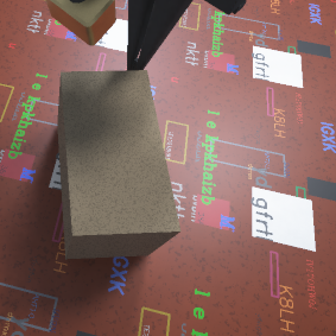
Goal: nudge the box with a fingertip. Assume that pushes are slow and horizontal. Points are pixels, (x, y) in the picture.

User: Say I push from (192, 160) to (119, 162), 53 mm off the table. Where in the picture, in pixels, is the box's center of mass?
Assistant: (105, 166)

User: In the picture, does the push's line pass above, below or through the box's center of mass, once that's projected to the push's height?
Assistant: Through it

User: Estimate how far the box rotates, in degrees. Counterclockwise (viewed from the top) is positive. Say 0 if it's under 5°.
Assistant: 0
